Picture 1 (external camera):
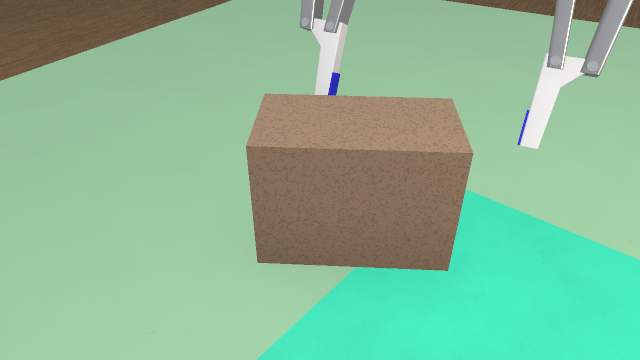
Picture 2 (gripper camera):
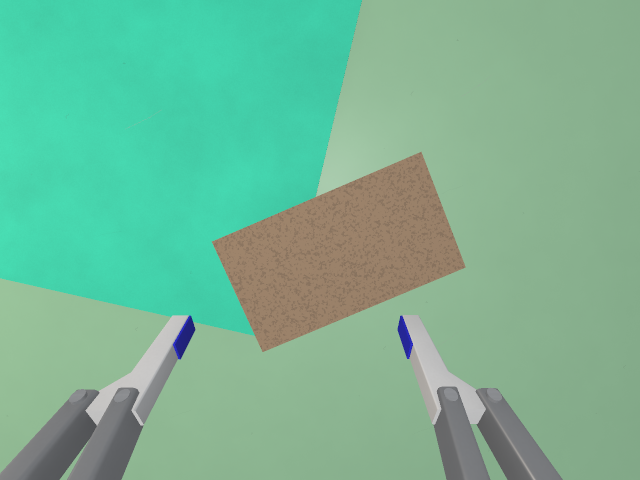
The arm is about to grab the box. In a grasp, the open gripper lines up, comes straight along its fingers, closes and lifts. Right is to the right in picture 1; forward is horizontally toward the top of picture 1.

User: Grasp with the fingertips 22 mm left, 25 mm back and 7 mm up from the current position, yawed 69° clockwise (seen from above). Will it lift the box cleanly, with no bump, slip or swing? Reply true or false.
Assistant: true
